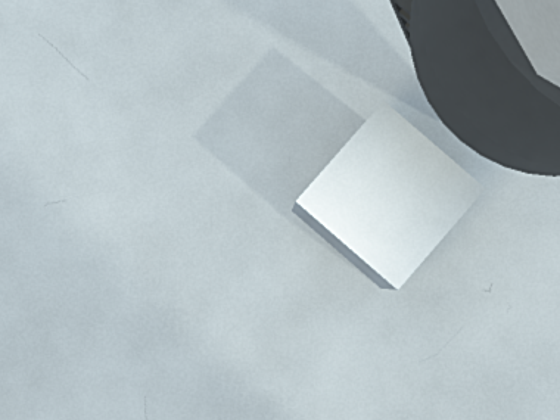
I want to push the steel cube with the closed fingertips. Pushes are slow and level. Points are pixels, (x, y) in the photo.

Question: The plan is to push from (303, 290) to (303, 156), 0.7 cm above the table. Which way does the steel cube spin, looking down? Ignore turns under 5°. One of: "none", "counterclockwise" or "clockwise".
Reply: clockwise
